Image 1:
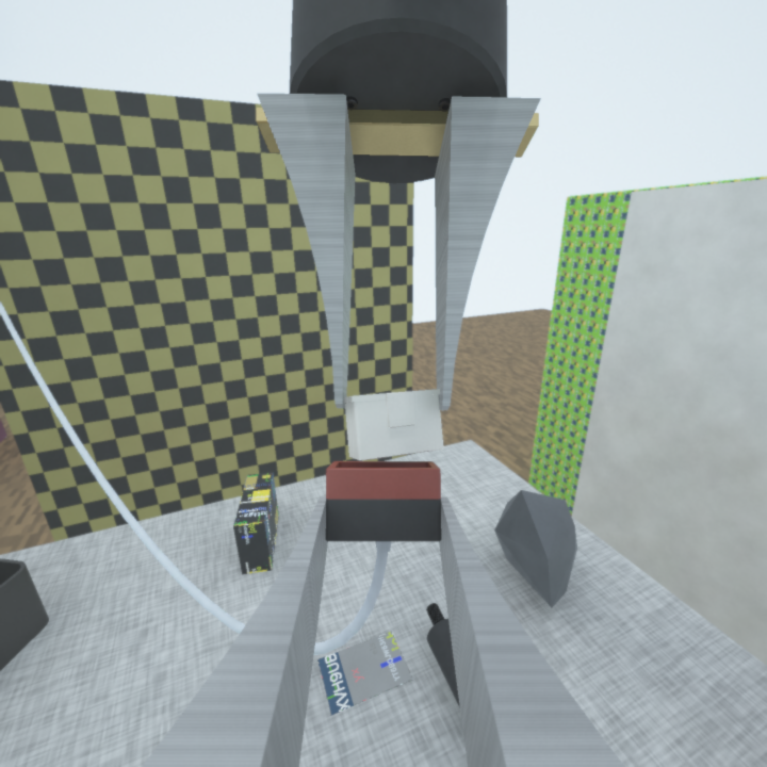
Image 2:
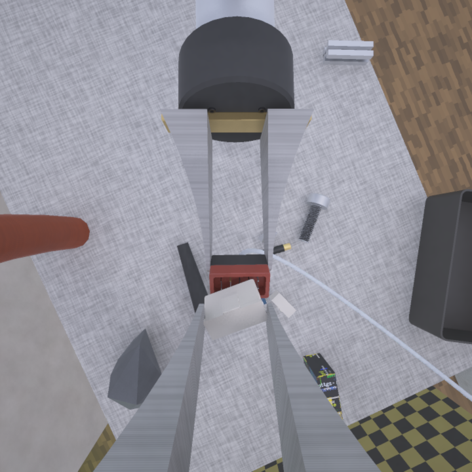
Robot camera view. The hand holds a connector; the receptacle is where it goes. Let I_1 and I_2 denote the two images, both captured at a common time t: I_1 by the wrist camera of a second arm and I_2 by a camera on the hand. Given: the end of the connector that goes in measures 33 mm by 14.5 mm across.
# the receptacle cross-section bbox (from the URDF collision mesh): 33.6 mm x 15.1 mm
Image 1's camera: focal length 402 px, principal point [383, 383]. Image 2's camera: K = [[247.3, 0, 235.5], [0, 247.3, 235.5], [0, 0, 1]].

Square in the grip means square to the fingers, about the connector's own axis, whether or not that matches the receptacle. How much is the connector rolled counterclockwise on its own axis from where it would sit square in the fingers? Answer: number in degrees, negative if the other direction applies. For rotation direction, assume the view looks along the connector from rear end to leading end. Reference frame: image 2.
+20
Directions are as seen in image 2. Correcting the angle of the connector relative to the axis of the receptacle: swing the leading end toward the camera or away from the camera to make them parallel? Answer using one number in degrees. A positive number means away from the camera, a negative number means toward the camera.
-1
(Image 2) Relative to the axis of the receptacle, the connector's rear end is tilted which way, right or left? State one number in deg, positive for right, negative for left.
+5
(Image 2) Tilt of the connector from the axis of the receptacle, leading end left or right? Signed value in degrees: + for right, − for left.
-5
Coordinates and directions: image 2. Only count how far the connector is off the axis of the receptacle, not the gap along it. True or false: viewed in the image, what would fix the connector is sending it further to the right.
True
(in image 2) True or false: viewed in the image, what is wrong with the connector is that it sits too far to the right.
False
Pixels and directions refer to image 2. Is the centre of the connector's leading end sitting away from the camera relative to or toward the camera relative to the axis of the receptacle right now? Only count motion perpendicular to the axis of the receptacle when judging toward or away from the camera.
away
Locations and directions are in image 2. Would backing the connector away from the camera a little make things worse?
Yes
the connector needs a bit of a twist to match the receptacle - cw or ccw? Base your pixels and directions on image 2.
cw
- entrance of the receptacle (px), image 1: [383, 464]
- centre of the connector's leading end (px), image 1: [396, 453]
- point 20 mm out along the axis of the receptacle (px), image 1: [383, 409]
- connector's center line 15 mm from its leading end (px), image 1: [392, 412]
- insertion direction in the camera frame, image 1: [0.00, 1.00, -0.07]
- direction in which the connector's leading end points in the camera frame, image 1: [0.09, 0.99, -0.05]
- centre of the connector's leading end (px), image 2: [232, 295]
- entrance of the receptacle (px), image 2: [239, 286]
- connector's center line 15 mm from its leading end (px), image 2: [234, 312]
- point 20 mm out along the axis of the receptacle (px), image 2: [241, 308]
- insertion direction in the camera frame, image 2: [-0.02, -0.43, 0.90]
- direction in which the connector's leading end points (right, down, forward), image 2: [-0.11, -0.41, 0.90]
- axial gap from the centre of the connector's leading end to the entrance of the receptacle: 4 mm
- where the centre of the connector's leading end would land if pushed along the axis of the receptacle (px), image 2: [232, 292]
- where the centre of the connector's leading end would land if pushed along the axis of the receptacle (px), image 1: [396, 463]
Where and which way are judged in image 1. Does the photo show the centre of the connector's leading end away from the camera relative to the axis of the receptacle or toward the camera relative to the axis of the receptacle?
away
